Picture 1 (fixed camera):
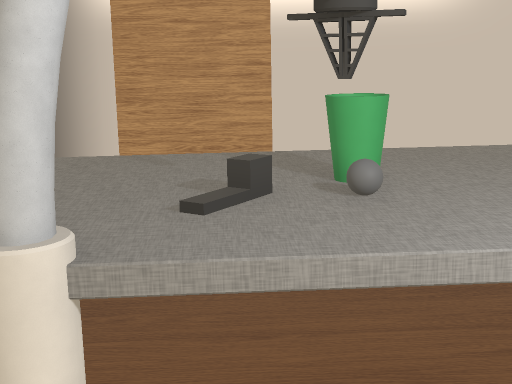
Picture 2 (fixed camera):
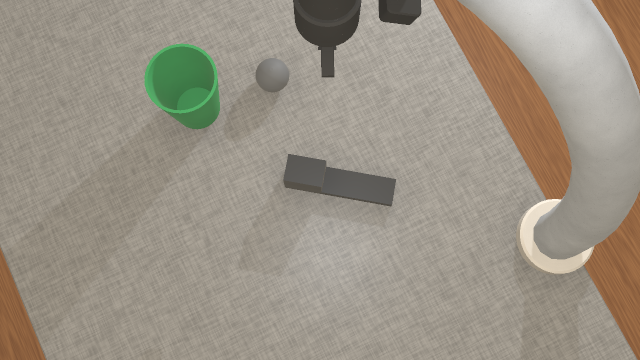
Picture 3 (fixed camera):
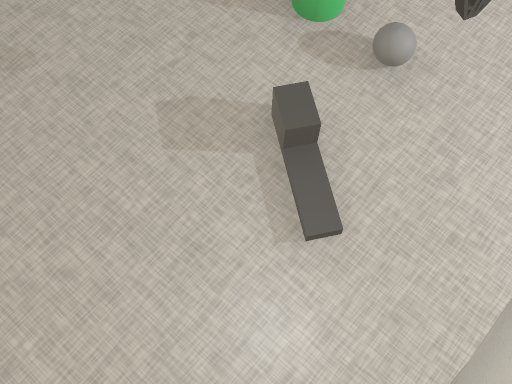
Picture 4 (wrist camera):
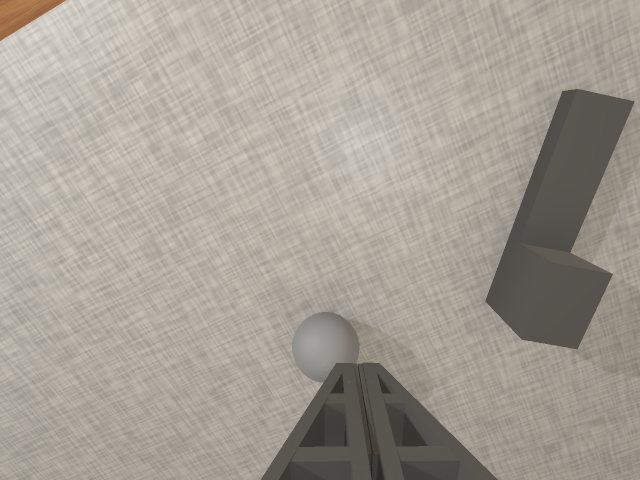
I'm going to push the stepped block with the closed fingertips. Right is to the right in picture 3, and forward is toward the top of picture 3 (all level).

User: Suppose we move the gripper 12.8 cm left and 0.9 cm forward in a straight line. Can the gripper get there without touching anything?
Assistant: Yes
